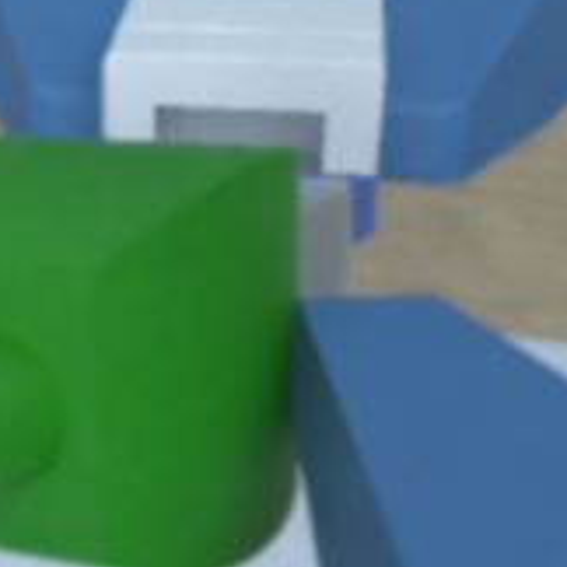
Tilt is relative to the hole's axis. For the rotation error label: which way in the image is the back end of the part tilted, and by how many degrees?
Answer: Left, 20°
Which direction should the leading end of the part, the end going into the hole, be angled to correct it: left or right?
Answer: left
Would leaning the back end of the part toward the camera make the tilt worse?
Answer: Yes
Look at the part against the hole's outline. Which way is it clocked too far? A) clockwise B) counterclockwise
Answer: B
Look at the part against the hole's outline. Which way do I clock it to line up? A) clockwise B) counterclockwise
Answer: A
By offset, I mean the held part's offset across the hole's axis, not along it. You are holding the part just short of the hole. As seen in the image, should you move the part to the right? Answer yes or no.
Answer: No
